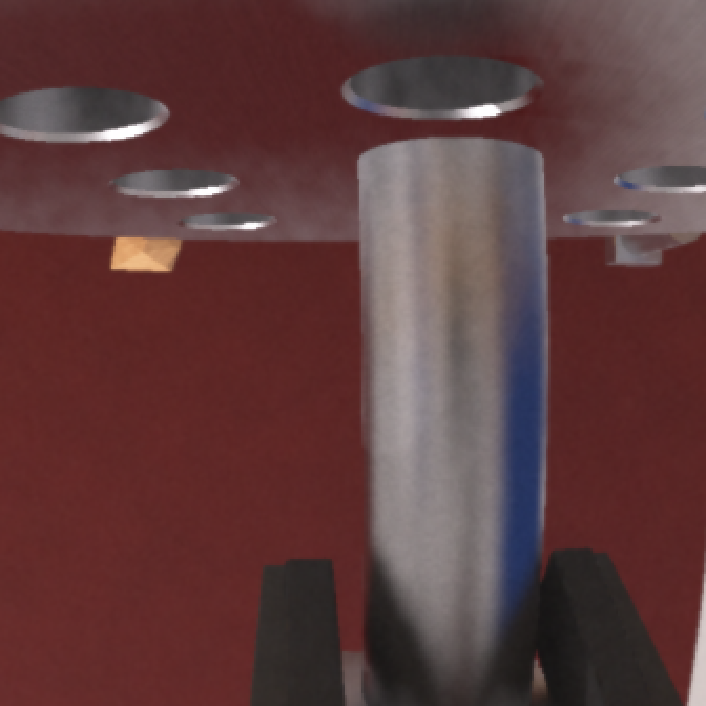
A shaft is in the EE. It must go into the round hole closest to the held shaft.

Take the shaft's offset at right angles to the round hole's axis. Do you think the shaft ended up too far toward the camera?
Yes
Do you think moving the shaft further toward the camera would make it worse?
Yes
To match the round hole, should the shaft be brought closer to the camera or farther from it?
Farther
